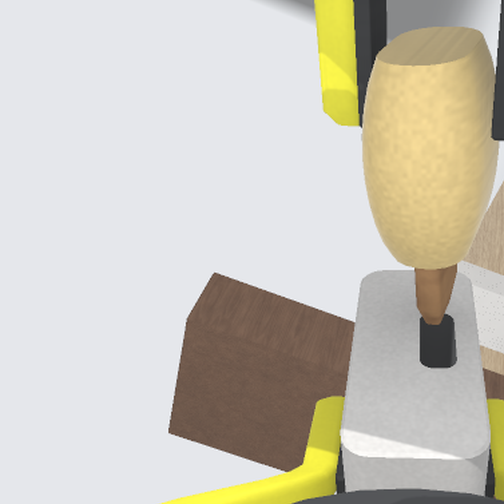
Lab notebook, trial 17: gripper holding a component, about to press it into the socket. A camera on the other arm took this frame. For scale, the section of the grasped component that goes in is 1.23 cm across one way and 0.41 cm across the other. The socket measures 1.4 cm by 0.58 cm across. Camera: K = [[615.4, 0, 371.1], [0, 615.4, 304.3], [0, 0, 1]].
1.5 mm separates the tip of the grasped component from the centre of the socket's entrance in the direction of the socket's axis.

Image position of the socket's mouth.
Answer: [437, 339]
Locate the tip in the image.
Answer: [437, 310]
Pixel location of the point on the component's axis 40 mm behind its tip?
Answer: [431, 64]
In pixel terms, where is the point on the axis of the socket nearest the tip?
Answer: [437, 332]
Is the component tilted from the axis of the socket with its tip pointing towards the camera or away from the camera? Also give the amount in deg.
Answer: Away, 1°
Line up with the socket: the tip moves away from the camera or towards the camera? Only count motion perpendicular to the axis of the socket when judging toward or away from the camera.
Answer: Towards
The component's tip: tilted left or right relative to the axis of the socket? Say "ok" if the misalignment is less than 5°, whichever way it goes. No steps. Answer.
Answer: ok
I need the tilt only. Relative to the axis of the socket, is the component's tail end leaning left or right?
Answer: Left
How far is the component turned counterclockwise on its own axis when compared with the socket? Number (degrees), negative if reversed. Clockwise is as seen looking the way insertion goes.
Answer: -17
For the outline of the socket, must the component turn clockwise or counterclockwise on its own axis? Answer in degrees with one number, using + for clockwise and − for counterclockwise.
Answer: -17
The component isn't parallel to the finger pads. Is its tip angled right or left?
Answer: Right
